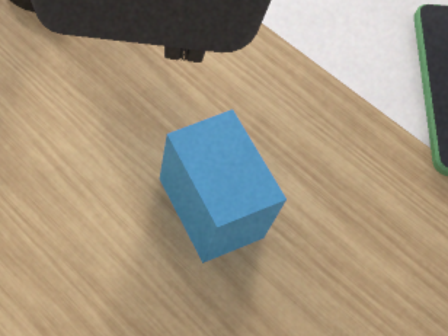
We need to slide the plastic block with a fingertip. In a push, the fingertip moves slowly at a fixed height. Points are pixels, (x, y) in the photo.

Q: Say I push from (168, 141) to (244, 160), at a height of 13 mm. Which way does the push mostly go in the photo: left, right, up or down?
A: right

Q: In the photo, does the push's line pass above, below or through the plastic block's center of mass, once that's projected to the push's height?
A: Above it

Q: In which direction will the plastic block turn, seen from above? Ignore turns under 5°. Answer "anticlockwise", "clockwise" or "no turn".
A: clockwise
